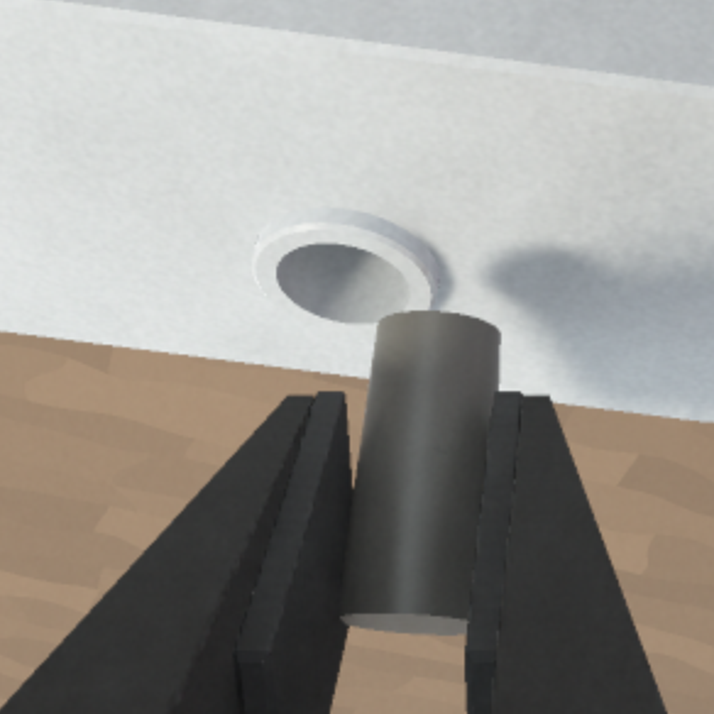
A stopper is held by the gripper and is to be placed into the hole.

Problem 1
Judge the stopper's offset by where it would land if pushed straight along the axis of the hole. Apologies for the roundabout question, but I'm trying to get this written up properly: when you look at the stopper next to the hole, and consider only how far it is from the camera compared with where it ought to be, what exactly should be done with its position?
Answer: Move it farther from the camera
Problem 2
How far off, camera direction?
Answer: 7.2 mm too close to the camera.
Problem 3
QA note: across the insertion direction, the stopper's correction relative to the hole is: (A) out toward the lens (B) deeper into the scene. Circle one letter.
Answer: B
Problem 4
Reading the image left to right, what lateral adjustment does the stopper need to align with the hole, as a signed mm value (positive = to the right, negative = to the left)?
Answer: -8.7 mm
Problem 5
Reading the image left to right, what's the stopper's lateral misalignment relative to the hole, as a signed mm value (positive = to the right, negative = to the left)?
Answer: +8.7 mm
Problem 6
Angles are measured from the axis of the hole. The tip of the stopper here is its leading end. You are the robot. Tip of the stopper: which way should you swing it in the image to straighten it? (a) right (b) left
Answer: a
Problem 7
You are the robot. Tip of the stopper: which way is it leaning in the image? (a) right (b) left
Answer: b
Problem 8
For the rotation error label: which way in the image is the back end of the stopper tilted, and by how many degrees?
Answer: Right, 6°
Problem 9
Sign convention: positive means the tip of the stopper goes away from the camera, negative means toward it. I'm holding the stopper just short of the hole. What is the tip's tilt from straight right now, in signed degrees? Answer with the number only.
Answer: -16
